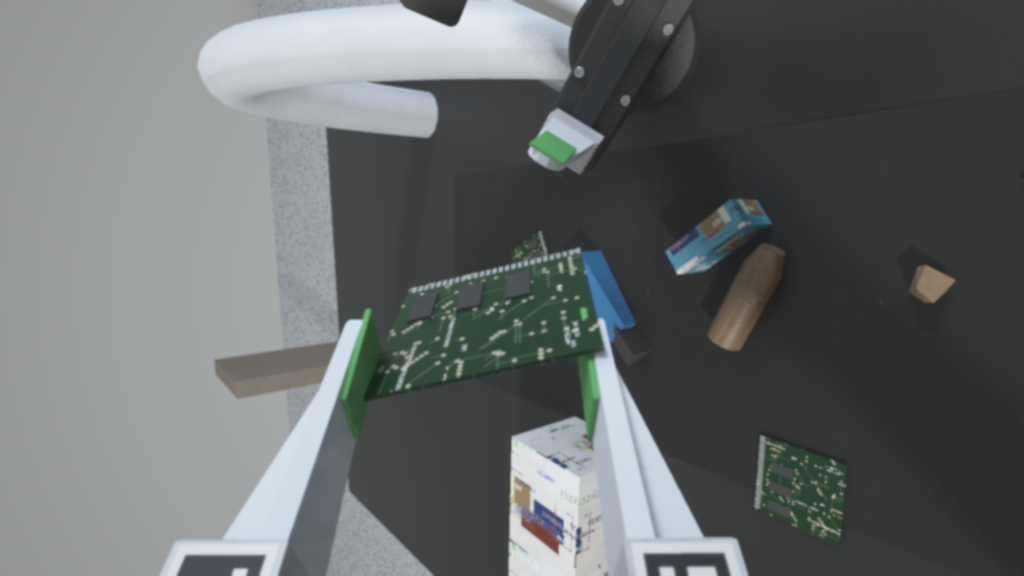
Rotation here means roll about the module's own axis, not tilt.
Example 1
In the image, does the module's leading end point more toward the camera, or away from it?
away
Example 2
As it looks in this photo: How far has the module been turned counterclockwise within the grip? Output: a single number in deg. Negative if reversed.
15
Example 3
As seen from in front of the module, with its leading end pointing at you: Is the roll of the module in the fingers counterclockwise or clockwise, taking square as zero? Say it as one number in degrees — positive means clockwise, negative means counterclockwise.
15
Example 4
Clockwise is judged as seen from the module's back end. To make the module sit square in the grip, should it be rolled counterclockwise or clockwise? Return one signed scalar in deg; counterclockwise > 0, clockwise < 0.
-15
